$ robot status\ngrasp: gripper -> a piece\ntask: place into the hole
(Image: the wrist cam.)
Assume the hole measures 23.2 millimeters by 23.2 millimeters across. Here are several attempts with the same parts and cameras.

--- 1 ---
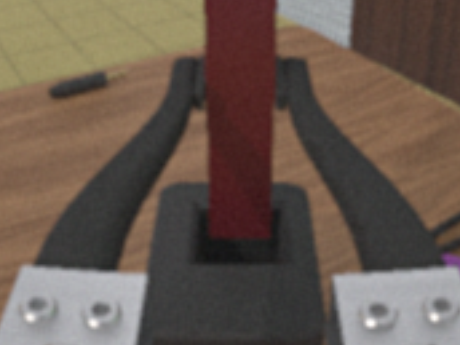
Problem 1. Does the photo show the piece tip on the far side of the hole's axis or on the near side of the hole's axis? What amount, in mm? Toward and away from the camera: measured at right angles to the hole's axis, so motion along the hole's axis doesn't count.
0 mm

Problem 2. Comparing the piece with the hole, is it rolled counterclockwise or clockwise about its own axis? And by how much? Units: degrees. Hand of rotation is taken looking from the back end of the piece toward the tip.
0°
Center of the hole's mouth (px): (240, 230)

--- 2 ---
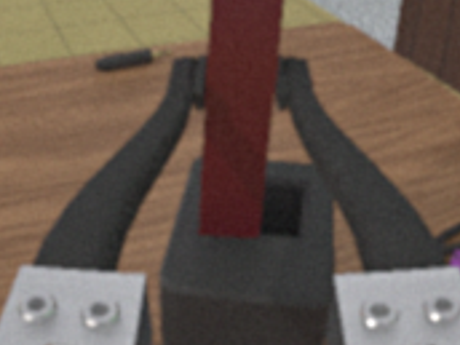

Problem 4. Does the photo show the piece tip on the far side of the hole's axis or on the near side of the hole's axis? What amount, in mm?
12 mm to the near side

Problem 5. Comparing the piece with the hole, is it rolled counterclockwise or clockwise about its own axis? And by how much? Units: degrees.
6° counterclockwise
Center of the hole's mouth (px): (264, 203)

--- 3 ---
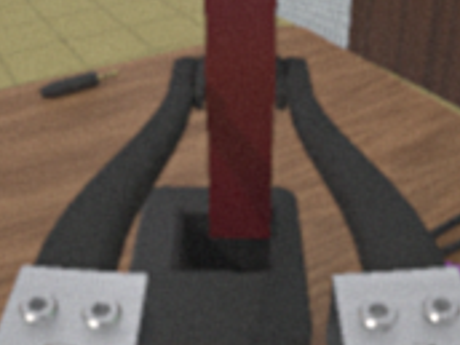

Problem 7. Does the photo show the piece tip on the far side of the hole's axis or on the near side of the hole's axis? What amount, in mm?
5 mm to the far side

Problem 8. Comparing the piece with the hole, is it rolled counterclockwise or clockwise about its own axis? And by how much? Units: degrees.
0°
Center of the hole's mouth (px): (225, 236)

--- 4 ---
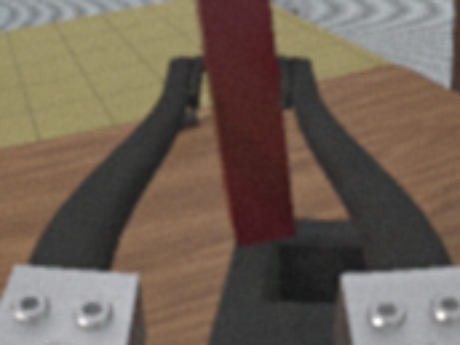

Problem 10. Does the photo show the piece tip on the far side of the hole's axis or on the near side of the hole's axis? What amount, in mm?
8 mm to the far side

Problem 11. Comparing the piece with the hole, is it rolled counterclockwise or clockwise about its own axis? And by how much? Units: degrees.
18° counterclockwise
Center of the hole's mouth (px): (319, 268)

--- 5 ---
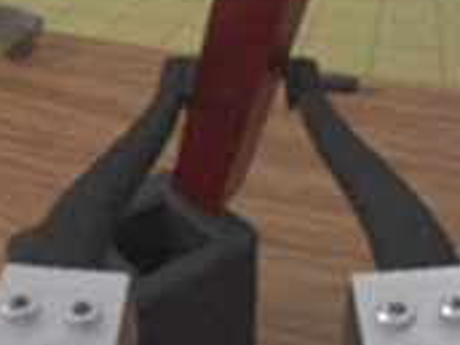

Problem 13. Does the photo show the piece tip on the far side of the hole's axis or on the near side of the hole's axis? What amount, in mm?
11 mm to the far side

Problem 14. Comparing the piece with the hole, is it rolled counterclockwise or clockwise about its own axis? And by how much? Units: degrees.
19° counterclockwise
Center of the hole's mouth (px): (154, 231)
